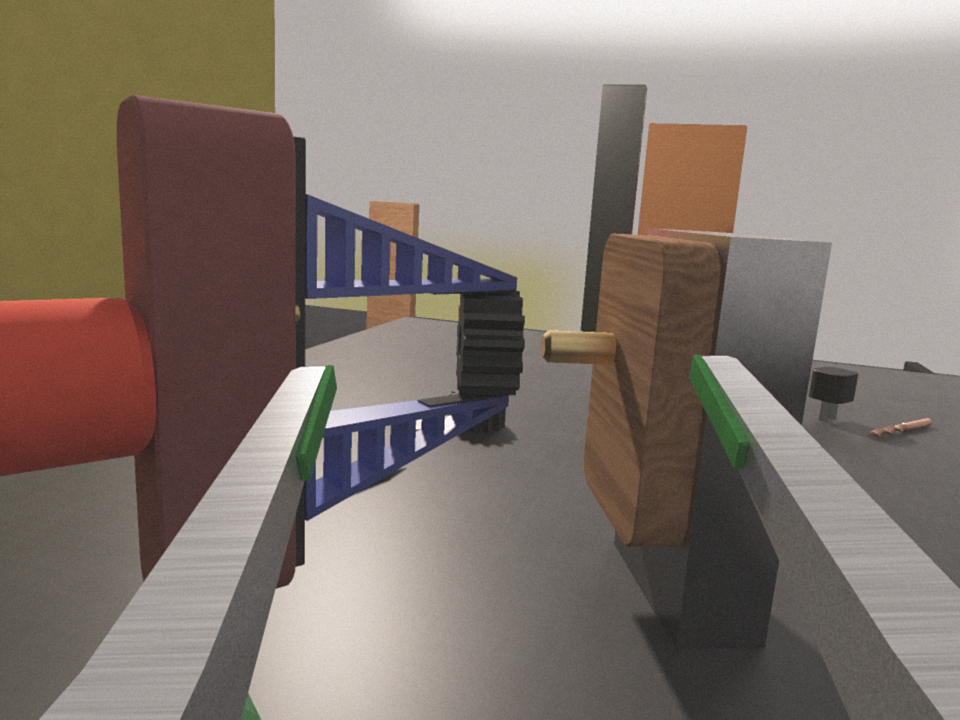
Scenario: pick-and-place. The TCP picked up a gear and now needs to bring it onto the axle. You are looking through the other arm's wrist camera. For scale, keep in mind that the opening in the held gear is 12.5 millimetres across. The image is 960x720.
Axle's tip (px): [543, 346]
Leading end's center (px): [516, 343]
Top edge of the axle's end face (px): [543, 335]
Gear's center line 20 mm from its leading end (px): [463, 341]
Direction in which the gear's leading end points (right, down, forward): [0.99, 0.03, 0.10]
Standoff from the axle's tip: 9.7 mm
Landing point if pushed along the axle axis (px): [541, 344]
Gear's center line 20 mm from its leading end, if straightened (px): [463, 341]
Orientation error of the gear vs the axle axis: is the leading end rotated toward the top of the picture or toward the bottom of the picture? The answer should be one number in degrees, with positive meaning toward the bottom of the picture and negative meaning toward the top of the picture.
0
